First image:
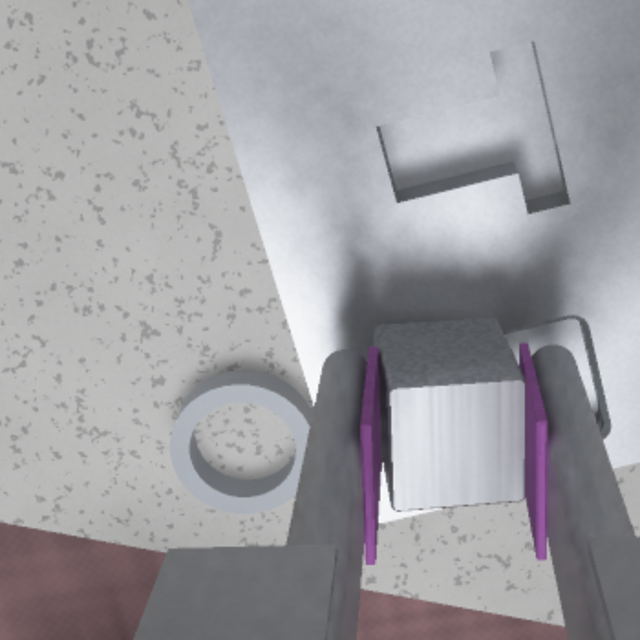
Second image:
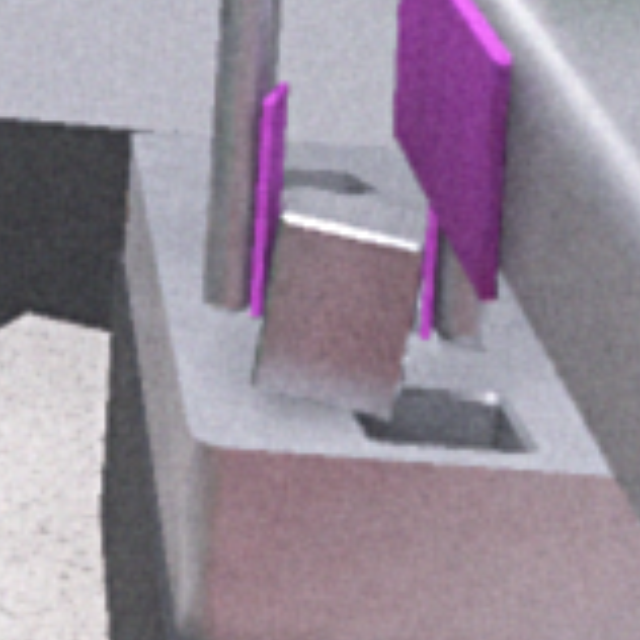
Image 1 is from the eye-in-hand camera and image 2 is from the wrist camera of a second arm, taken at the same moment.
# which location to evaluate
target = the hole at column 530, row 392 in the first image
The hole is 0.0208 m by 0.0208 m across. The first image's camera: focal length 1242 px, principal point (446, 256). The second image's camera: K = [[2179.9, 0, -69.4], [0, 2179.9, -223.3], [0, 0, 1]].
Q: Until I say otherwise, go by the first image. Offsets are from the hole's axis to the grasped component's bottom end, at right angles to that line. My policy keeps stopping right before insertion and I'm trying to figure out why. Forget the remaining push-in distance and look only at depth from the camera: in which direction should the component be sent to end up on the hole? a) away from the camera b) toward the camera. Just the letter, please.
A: a

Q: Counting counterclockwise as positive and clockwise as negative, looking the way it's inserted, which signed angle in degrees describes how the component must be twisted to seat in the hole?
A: 13.0°

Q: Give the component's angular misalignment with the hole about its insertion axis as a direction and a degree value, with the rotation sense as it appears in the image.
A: clockwise 13.0 deg

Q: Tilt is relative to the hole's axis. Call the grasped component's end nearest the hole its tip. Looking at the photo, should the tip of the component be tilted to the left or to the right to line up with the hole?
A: To the right.

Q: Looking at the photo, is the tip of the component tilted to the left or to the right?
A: To the left.

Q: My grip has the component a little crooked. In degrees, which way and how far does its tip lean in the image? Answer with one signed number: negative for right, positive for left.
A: 5.8°

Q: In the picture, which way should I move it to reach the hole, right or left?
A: right

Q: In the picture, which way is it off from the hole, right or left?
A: left
